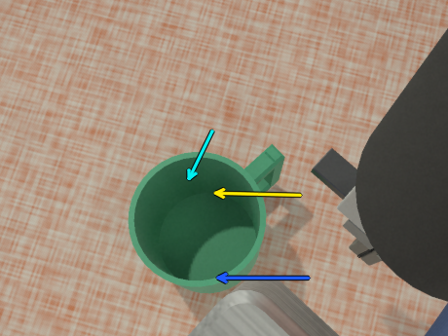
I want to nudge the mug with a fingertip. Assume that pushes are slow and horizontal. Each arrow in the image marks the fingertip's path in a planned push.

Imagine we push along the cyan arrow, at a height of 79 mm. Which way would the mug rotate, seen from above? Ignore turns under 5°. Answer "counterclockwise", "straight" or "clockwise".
counterclockwise
